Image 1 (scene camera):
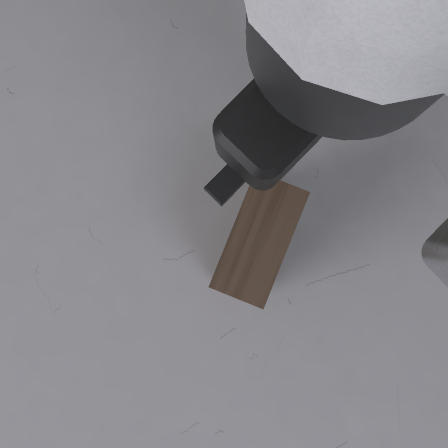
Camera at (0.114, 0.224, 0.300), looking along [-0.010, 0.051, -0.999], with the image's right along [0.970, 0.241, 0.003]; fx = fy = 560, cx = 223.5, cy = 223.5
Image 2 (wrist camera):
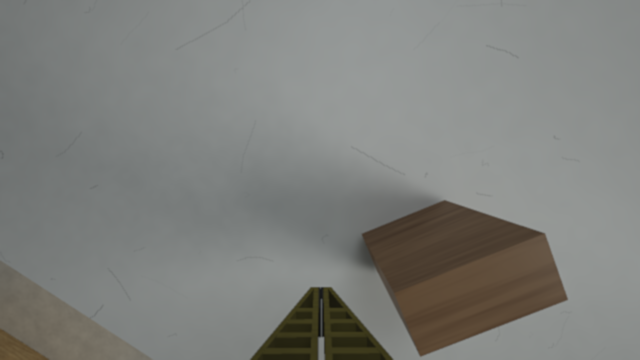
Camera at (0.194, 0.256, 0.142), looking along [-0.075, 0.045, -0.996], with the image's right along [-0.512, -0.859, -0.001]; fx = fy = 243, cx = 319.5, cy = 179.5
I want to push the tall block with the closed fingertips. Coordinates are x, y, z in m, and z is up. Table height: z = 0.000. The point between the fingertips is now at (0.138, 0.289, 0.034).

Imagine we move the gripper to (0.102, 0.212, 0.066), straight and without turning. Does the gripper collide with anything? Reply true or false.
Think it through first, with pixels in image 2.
Path of the gripper's tip: (321, 300) to (574, 330)
Height above the table: 0.034 m to 0.066 m
After 0.018 m, a finger hits the tall block at (409, 327).
Answer: true

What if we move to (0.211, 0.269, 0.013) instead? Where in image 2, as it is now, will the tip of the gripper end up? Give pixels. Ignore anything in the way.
(281, 144)

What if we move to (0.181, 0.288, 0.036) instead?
(274, 221)

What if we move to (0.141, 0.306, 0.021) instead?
(290, 295)

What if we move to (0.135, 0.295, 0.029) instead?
(313, 303)
